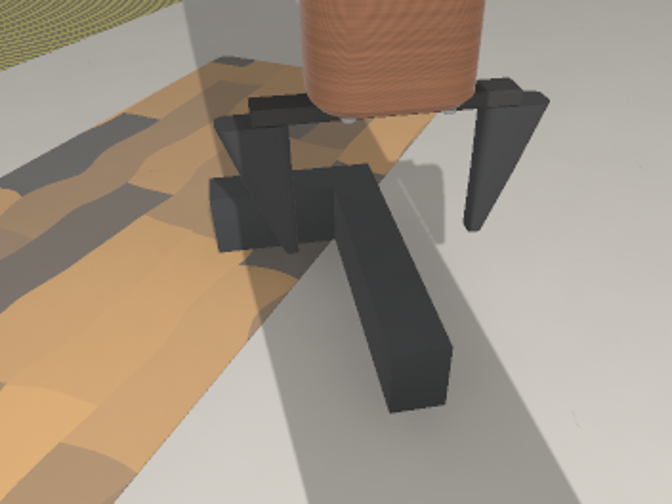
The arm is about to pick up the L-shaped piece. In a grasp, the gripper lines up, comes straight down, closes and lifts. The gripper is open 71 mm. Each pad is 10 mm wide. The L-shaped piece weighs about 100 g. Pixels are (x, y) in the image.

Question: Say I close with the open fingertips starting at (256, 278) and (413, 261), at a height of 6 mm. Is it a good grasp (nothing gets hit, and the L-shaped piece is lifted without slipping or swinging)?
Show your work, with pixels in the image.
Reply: Way in: clear.
The fingers overlap it by 23 mm from their tips.
Width at the pads: 20 mm
Once gripped, the pads press on it head-on.
Weight: about 100 g
Center of mass: (343, 249), 11 mm horizontally from the middle of where it's gripped
The pads can hold that.
Answer: Yes
